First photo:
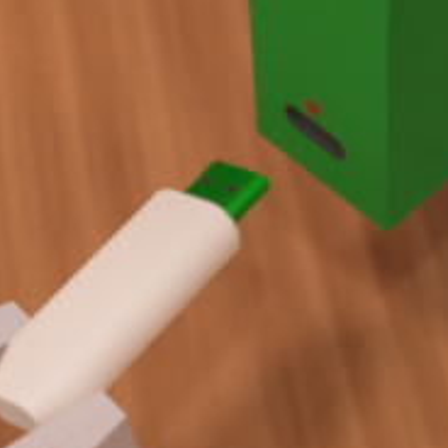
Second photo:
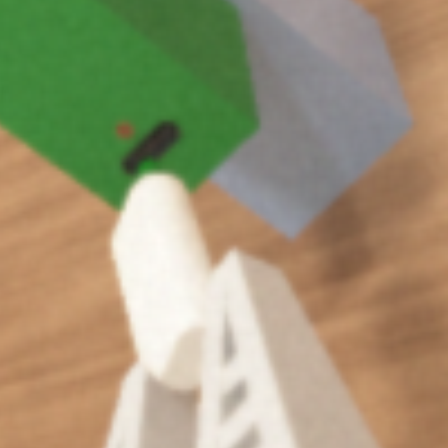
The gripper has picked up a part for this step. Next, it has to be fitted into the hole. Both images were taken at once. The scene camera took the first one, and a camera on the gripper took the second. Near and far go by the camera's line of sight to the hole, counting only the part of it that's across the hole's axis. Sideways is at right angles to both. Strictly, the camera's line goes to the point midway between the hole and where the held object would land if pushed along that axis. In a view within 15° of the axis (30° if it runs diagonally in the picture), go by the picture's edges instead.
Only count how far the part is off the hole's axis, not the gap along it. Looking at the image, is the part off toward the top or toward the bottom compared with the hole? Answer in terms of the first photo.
It's off toward the top of the image.

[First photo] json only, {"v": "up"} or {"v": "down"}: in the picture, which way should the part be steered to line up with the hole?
{"v": "down"}

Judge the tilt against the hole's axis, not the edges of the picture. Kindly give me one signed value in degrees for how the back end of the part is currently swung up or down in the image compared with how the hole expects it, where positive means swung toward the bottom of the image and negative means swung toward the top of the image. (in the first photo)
+7.1°

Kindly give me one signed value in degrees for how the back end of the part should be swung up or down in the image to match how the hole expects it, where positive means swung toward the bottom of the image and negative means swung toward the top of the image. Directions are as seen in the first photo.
-7.1°

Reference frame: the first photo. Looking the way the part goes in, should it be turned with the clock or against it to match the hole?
With it

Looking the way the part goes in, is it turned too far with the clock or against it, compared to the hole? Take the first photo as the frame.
Against it

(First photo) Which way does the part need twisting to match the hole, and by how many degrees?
Clockwise, 20.2°

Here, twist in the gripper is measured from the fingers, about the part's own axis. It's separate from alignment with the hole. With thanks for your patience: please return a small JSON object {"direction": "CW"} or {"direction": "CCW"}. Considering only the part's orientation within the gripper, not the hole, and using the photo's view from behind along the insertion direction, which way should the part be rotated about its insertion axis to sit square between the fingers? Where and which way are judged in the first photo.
{"direction": "CW"}

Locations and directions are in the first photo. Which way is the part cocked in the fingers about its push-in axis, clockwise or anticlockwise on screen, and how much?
anticlockwise, 9.4°

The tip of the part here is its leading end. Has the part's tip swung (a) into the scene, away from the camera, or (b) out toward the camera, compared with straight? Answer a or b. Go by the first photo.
a

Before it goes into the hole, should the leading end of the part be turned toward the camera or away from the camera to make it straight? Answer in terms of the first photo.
toward

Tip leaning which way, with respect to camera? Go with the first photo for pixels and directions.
Away from the camera.

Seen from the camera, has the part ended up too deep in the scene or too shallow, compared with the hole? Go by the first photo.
Too shallow

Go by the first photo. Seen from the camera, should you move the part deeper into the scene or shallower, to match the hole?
Deeper

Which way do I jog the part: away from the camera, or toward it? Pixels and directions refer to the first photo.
away
